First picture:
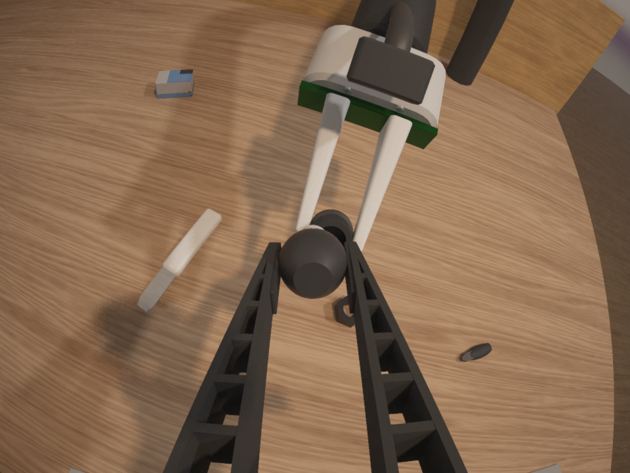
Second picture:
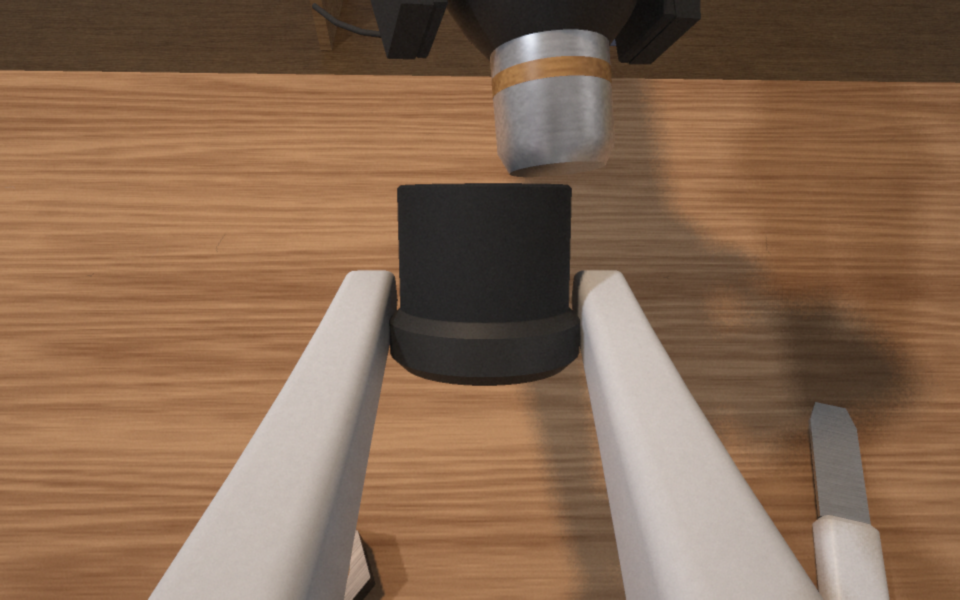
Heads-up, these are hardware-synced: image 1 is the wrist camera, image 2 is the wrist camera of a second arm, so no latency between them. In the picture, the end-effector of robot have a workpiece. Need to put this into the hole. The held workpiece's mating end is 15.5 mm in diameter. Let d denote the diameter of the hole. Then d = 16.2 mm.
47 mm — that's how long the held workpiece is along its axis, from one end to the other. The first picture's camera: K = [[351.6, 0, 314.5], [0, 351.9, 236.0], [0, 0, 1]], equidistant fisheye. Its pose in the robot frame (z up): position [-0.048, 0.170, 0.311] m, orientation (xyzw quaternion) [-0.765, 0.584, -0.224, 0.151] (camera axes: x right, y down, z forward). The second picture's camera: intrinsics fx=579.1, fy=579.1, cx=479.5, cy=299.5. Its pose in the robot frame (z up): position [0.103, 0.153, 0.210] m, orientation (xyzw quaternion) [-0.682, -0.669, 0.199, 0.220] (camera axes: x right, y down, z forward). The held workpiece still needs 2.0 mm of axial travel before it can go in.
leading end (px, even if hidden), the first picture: [312, 237]
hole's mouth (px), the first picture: [330, 241]
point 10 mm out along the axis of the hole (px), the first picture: [330, 246]
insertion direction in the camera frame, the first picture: [0.04, -0.25, 0.97]
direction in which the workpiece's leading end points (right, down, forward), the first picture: [-0.01, -0.35, 0.94]
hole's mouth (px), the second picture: [484, 185]
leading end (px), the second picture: [557, 169]
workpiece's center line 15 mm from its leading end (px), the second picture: [548, 54]
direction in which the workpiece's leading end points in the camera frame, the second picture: [0.08, 0.99, 0.08]
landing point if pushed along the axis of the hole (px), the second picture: [556, 185]
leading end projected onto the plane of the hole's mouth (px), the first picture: [312, 236]
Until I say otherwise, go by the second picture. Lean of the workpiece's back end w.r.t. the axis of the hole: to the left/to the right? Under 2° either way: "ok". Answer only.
left
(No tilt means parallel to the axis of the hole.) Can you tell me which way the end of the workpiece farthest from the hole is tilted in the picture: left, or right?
Left
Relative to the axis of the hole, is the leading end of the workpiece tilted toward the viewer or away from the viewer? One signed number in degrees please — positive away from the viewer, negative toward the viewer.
-5
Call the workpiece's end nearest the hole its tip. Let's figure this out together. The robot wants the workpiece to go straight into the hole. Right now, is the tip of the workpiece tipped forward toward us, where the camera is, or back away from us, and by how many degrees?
Forward toward us, 5 degrees.
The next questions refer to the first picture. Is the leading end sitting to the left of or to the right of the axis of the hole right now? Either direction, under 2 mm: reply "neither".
left
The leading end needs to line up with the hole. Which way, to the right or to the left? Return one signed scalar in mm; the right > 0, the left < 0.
9.4
